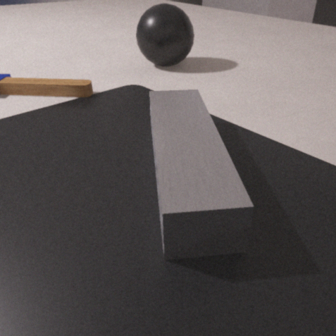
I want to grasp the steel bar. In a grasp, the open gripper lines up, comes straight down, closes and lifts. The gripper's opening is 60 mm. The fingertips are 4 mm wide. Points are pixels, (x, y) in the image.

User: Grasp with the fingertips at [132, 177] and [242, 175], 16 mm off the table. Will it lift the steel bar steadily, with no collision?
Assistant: No
